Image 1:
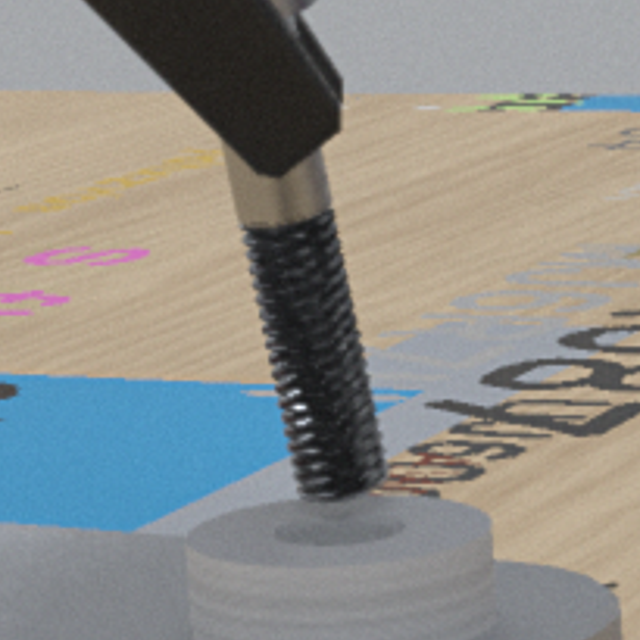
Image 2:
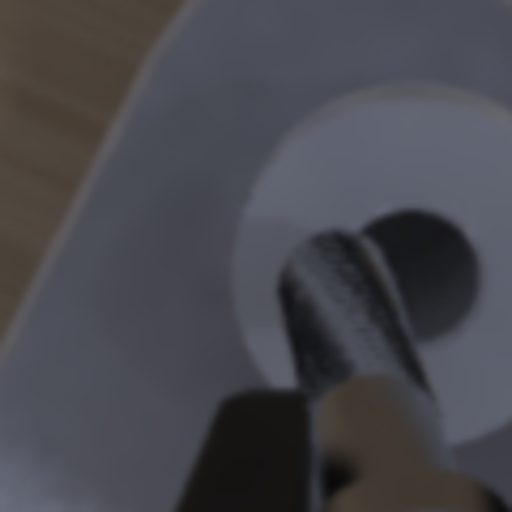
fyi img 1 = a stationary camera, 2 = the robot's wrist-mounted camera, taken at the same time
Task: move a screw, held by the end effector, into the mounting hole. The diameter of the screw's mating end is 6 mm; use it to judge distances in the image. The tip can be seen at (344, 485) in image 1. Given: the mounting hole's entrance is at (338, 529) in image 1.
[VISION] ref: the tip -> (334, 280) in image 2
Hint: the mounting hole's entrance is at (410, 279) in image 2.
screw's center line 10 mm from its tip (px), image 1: (311, 333)
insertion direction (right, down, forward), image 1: [0.05, 0.98, 0.18]
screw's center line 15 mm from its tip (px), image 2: (367, 405)
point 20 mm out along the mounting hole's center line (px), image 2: (408, 390)
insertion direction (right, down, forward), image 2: [0.08, -0.29, 0.95]
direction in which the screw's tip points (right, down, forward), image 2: [-0.06, -0.42, 0.90]
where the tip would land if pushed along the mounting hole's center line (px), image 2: (336, 271)
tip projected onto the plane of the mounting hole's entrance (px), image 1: (345, 514)
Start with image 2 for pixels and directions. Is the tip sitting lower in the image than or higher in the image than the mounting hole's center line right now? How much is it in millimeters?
0 mm
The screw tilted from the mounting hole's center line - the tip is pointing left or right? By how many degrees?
8° left
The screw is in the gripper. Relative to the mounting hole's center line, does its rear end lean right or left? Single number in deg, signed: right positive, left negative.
8
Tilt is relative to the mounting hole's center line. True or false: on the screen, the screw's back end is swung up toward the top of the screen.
False
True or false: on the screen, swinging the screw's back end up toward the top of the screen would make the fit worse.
False
